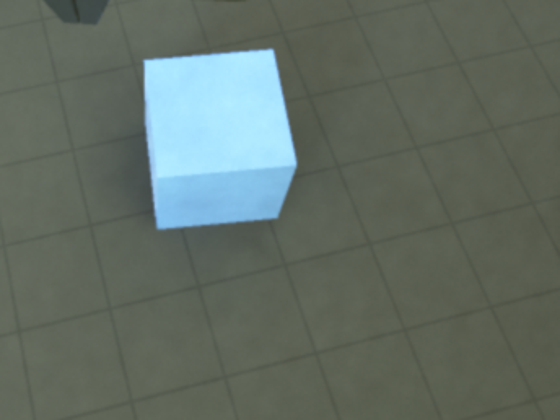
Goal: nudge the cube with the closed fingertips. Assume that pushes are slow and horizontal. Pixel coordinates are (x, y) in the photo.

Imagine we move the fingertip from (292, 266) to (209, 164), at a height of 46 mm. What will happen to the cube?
It slides, and turns clockwise by about 15° (seen from above).

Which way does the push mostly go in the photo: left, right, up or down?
up
